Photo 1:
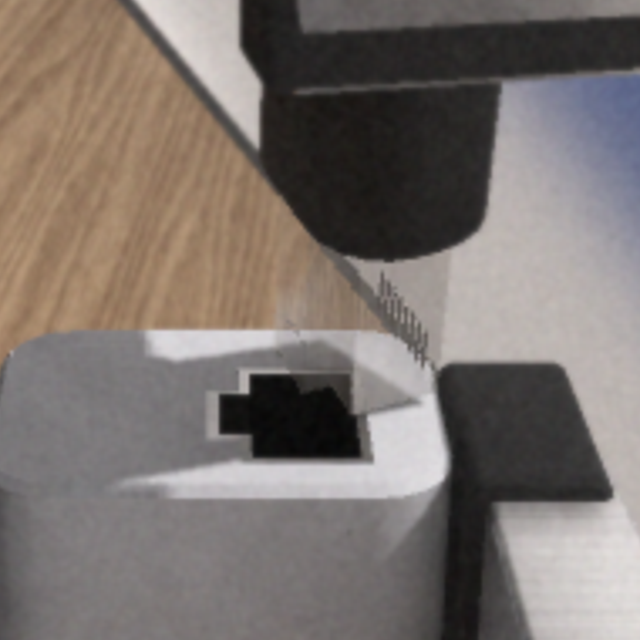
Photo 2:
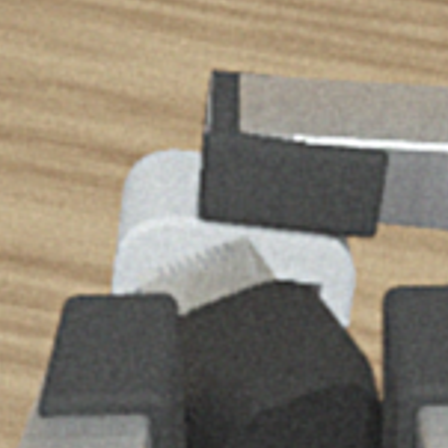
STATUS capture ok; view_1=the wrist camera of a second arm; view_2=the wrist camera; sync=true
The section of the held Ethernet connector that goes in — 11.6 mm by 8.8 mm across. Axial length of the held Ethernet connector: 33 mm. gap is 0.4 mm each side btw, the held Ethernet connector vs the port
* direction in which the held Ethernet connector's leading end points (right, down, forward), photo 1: [0.00, 0.78, 0.63]
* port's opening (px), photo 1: (303, 414)
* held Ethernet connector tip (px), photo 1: (358, 354)
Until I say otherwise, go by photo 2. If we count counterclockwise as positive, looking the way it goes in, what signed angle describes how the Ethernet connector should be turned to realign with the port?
-22°
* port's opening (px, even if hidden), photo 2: (250, 316)
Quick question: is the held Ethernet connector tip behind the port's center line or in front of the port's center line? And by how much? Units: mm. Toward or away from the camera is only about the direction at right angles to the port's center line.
in front, 5 mm
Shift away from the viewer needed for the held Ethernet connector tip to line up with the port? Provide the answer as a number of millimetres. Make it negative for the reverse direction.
5
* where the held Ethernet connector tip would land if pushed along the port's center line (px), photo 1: (357, 377)
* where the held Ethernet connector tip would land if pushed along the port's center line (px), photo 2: (199, 273)
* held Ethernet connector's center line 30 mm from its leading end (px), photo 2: (292, 429)
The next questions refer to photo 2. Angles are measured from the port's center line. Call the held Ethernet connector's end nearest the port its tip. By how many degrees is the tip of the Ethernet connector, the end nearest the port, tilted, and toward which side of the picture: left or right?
15° to the left
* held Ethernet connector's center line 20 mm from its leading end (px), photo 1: (374, 123)
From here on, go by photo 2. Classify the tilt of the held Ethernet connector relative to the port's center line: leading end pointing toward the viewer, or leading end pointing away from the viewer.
toward
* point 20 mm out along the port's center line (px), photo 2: (256, 410)
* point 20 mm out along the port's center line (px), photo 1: (308, 141)
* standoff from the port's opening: 2 mm
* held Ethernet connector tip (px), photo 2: (199, 281)
